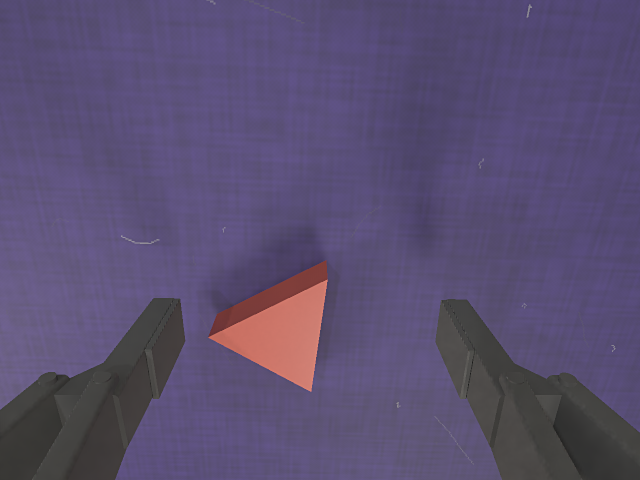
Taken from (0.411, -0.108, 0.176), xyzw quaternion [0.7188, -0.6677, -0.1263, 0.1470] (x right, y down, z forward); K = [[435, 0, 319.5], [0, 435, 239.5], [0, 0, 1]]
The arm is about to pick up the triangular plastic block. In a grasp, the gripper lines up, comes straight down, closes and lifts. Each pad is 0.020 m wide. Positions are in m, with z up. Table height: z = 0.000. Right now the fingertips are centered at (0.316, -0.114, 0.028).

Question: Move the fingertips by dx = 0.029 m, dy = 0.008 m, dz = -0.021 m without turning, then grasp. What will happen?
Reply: The fingers miss it, and close on air.

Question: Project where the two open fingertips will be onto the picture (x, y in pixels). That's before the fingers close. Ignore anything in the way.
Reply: (175, 231) and (418, 233)

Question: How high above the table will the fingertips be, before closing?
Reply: 0.008 m
